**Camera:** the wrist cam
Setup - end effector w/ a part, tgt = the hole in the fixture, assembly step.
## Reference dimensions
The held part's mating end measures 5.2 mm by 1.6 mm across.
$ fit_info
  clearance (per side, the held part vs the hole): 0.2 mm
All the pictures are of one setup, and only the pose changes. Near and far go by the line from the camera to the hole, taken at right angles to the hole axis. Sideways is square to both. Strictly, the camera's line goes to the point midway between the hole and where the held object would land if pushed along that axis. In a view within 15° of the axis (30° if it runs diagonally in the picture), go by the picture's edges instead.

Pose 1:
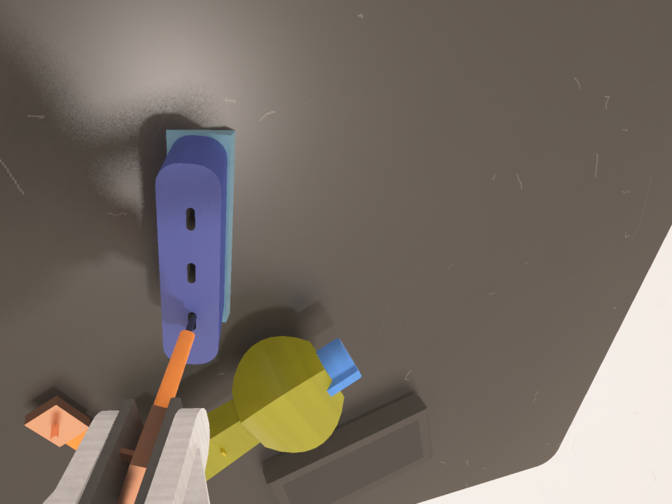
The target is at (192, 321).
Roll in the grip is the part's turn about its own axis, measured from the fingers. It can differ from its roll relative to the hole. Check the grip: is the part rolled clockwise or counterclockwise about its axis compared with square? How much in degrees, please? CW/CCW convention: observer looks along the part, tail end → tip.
clockwise, 24 degrees

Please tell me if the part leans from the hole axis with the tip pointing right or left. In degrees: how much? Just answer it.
right, 4 degrees

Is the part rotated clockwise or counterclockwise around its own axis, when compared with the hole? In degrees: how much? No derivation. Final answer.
clockwise, 15 degrees

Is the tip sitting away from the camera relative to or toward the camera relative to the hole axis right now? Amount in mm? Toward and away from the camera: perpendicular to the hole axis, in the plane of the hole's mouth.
0 mm
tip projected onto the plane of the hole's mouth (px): (192, 321)
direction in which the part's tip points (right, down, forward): [-0.05, -0.45, 0.89]

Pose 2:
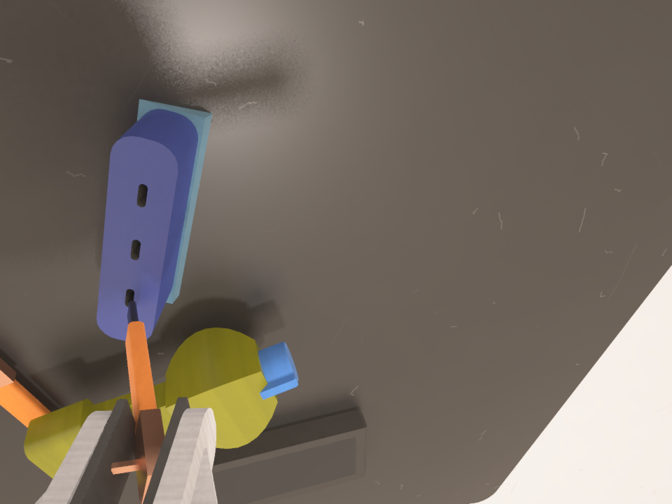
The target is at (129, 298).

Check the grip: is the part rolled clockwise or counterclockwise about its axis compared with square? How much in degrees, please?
clockwise, 21 degrees

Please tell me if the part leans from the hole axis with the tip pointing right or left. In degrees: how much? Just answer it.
left, 21 degrees

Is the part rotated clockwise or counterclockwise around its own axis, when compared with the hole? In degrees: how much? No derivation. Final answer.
clockwise, 1 degree

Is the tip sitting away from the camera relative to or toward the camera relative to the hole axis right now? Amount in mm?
0 mm
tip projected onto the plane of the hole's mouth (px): (135, 302)
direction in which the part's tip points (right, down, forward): [-0.38, -0.57, 0.73]

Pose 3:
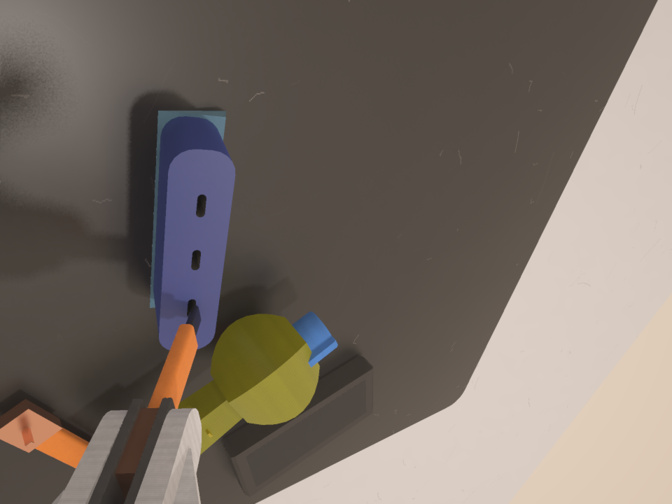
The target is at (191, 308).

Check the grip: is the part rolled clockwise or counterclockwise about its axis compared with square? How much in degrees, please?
0 degrees

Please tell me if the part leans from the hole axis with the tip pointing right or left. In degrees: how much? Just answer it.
right, 20 degrees

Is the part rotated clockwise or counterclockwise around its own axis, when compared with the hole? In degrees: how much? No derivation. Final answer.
counterclockwise, 14 degrees

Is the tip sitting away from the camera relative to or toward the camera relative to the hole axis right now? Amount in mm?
away, 1 mm
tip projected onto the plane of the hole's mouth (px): (196, 311)
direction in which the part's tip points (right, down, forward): [-0.01, -0.52, 0.85]

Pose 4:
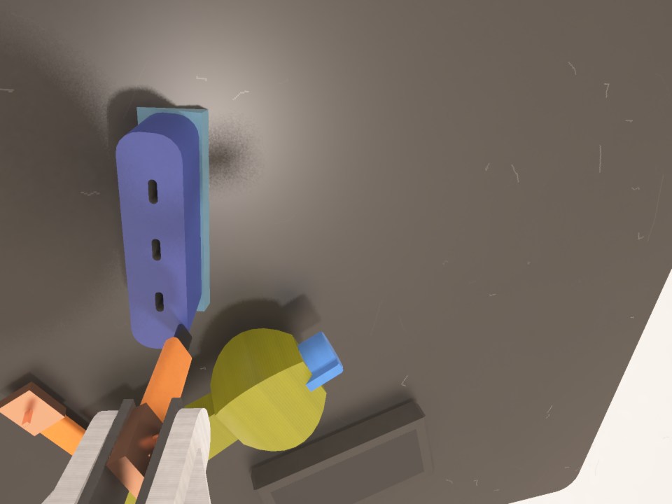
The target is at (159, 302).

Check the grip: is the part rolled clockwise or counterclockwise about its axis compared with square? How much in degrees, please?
counterclockwise, 24 degrees

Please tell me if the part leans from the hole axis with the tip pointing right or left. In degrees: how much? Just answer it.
0 degrees

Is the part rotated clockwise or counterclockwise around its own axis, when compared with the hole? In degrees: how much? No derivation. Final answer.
counterclockwise, 31 degrees

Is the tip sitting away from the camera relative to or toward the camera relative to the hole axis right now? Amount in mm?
away, 6 mm
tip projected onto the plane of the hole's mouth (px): (185, 331)
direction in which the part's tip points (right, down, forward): [-0.10, -0.37, 0.92]

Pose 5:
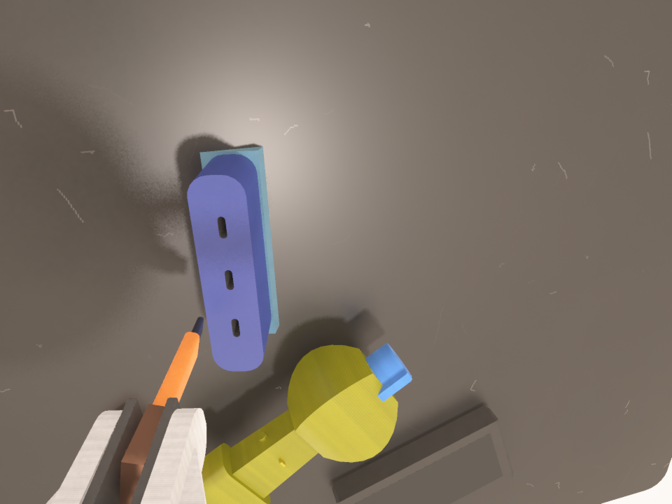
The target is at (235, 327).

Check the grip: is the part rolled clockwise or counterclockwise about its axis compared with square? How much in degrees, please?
clockwise, 14 degrees

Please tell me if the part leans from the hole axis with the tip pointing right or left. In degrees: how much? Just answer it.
0 degrees

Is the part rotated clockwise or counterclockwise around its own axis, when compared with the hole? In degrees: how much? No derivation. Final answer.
clockwise, 14 degrees

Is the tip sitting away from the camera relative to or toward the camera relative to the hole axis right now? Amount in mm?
toward, 1 mm
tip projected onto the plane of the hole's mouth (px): (205, 313)
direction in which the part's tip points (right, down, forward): [0.00, -0.43, 0.90]

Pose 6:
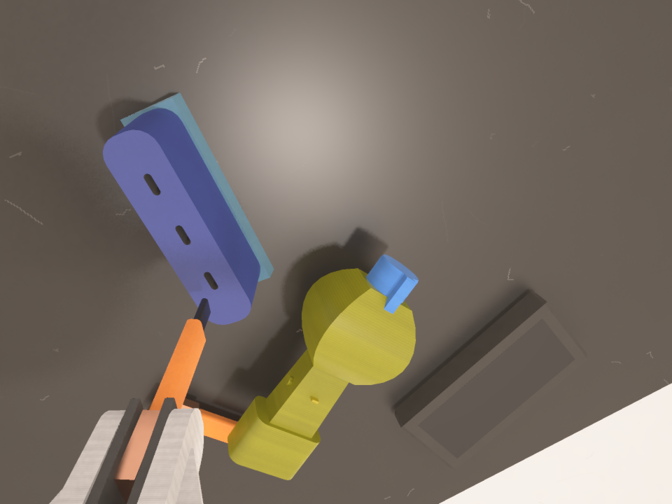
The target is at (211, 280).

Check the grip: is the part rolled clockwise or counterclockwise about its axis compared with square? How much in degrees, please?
0 degrees

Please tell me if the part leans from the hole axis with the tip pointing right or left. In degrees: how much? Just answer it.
0 degrees

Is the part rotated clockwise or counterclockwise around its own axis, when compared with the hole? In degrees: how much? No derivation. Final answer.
clockwise, 20 degrees

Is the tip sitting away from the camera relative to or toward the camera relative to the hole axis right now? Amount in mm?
away, 1 mm
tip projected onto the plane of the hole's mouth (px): (214, 285)
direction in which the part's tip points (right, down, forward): [0.06, -0.59, 0.81]

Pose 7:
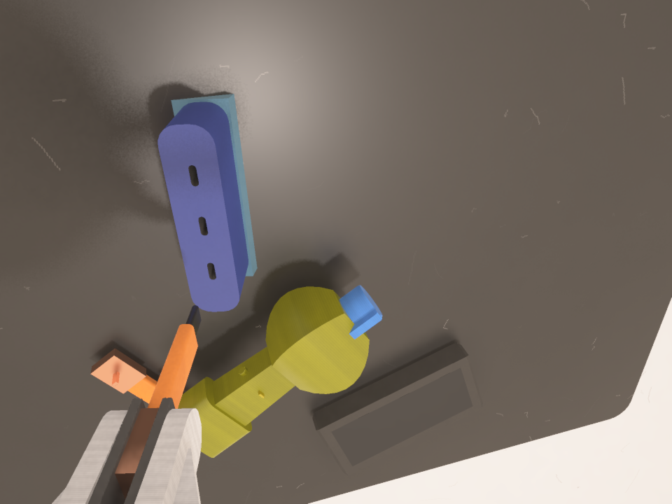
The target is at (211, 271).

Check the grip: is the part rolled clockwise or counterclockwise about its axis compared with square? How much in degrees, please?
0 degrees

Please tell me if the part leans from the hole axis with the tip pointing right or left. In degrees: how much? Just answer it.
0 degrees

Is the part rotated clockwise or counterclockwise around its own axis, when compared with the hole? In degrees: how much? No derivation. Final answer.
0 degrees

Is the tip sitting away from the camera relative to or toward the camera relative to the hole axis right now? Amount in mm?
0 mm
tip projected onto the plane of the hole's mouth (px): (211, 271)
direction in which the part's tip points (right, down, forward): [-0.01, -0.52, 0.85]

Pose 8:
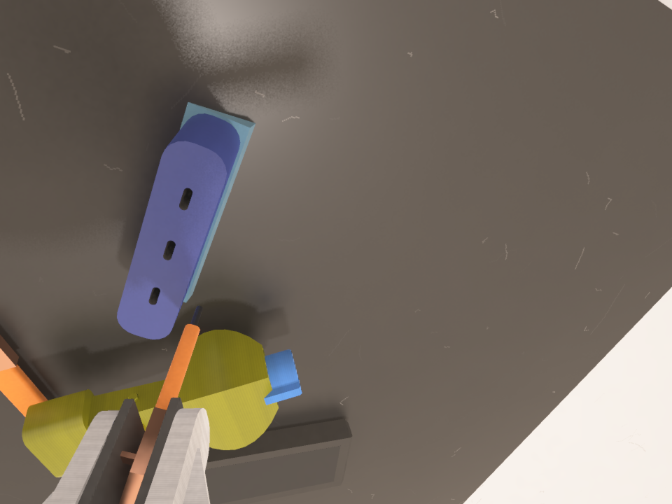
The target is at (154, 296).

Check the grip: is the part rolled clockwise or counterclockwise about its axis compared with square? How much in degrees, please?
clockwise, 25 degrees

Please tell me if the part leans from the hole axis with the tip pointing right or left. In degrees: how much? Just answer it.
0 degrees

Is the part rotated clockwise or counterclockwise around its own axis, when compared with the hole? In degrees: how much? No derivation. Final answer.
counterclockwise, 1 degree
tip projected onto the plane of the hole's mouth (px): (198, 310)
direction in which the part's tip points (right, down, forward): [-0.01, -0.52, 0.85]
